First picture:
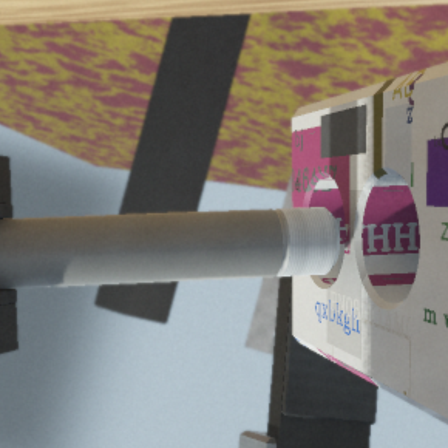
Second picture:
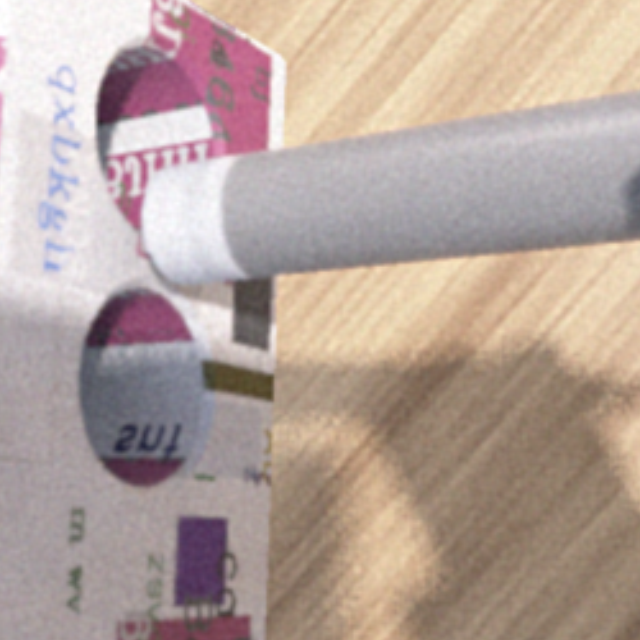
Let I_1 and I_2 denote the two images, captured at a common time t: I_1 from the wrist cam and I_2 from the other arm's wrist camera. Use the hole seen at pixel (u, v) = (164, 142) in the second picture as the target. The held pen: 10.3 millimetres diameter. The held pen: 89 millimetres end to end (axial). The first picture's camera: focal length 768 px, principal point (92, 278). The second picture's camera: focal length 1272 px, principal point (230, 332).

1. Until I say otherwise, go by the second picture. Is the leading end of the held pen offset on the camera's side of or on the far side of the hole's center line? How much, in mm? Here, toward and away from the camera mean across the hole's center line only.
3.7 mm to the camera's side

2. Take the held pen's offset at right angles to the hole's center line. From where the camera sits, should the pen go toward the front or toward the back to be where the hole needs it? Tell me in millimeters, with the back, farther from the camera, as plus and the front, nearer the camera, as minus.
+3.7 mm

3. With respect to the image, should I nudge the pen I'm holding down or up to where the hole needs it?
up

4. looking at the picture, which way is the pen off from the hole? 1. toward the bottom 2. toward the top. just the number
1

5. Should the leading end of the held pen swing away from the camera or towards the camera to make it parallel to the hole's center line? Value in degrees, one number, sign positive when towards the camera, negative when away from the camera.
0

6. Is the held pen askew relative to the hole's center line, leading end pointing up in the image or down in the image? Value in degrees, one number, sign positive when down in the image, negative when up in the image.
0

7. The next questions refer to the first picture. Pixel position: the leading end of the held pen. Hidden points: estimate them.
(328, 240)

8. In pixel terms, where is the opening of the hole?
(321, 230)

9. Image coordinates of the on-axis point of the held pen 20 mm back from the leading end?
(199, 245)

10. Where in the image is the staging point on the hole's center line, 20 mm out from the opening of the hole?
(200, 235)

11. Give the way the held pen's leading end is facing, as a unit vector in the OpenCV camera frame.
[1.00, -0.04, 0.08]

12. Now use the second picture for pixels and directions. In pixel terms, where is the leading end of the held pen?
(171, 226)

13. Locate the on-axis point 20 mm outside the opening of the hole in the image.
(360, 107)

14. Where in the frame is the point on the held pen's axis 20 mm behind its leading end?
(375, 200)

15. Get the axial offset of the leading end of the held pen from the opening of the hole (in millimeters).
2.1

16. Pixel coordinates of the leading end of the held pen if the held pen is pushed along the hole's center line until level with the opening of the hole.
(152, 229)

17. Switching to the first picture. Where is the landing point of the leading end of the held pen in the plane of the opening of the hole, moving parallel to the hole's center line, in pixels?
(342, 240)

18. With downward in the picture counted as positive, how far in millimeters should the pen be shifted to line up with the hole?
-1.6 mm

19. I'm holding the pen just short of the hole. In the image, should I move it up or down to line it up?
up
